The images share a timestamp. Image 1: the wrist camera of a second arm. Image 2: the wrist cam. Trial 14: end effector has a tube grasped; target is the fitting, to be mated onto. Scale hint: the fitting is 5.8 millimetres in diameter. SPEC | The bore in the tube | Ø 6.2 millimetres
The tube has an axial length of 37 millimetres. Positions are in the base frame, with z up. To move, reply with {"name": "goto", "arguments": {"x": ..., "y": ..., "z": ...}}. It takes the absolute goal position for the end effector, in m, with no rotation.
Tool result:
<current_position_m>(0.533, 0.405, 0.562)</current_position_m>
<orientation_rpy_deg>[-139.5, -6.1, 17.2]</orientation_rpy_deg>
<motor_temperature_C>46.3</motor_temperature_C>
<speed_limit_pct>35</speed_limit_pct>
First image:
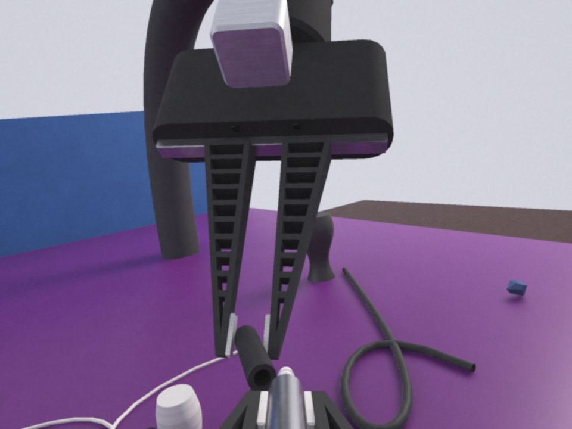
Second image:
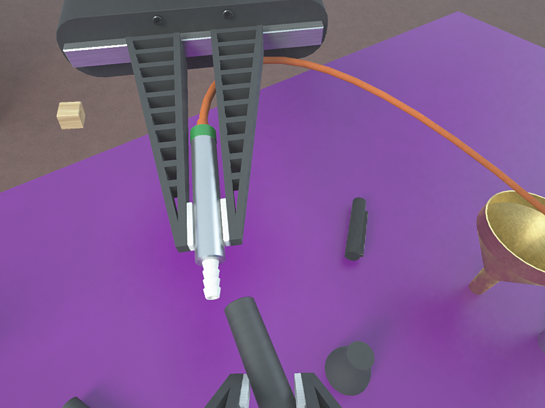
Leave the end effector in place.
{"name": "goto", "arguments": {"x": 0.533, "y": 0.405, "z": 0.562}}
